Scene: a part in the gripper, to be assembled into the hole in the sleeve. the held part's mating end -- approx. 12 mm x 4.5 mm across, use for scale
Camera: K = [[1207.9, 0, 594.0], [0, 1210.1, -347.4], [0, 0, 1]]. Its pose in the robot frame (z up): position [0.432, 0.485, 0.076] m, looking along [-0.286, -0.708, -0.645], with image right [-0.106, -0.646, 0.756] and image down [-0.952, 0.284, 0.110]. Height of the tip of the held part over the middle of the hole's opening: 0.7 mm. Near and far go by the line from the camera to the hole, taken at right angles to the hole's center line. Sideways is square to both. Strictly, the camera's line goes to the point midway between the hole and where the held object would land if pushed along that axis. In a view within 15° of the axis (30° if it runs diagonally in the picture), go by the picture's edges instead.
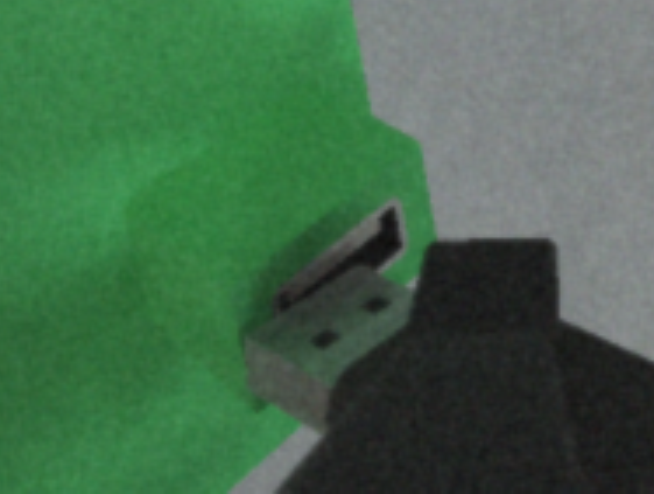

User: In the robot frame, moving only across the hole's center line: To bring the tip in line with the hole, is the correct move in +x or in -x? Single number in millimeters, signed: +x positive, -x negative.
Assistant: +1.1
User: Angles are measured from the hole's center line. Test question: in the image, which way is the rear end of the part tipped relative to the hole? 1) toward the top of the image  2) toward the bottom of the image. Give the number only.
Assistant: 1
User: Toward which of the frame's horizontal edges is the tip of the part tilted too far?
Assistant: Toward the bottom edge
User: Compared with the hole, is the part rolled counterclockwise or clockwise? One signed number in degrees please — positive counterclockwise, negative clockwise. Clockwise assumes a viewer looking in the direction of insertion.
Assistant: -13
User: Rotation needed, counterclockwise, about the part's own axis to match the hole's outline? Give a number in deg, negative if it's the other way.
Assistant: +13
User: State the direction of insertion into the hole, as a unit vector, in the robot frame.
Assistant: [0.00, 0.00, -1.00]
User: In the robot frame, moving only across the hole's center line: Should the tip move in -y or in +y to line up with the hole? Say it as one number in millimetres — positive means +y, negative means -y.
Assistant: -4.7
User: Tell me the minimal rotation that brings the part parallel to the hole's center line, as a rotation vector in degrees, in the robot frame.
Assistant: [-5, -4, 0]
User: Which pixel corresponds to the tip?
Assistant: (304, 323)
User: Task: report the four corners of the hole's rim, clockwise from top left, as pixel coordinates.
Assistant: (277, 296), (394, 203), (402, 248), (287, 343)
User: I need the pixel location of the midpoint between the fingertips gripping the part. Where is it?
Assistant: (495, 393)
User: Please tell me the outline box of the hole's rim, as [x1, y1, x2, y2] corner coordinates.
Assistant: [277, 203, 402, 343]
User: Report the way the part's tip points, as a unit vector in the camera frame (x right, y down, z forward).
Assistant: [-0.80, -0.03, 0.60]
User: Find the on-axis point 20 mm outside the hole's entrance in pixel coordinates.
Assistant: (510, 390)
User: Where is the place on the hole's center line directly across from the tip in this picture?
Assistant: (347, 274)
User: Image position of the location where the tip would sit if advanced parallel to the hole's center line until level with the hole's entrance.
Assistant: (299, 319)
